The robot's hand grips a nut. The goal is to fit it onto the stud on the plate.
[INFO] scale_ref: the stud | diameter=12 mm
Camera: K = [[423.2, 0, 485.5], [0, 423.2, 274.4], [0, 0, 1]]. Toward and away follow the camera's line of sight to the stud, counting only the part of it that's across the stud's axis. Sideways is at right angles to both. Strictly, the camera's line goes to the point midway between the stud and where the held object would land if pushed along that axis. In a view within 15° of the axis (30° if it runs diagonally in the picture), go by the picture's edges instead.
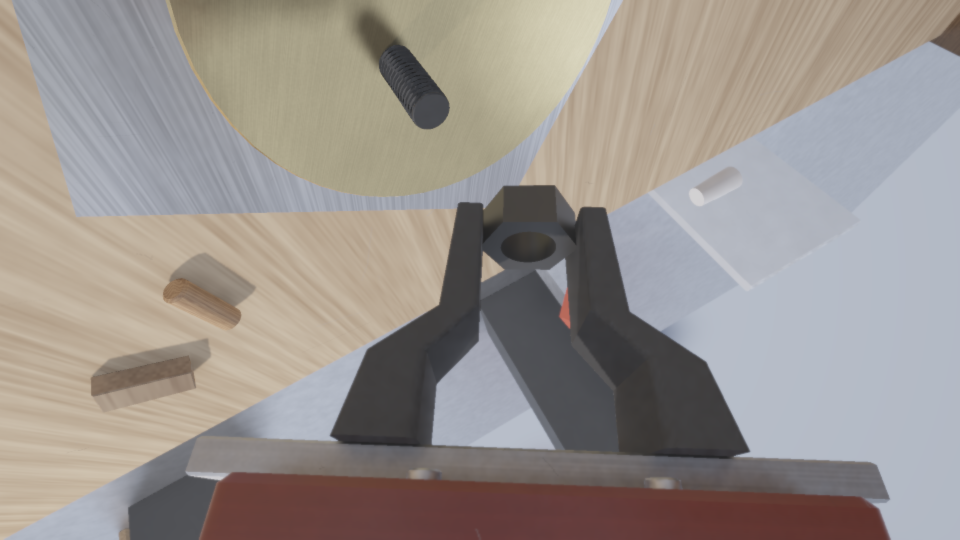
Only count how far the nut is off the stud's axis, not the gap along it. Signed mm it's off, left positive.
-4.4 mm

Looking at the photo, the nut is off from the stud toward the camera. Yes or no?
No

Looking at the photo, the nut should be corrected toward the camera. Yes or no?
Yes

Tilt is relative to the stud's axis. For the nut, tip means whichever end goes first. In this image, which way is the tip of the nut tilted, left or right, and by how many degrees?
Right, 28 degrees

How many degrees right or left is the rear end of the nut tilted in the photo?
28° left.

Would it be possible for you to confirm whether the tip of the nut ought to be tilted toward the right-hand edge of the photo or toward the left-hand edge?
It ought to be tilted toward the left-hand edge.
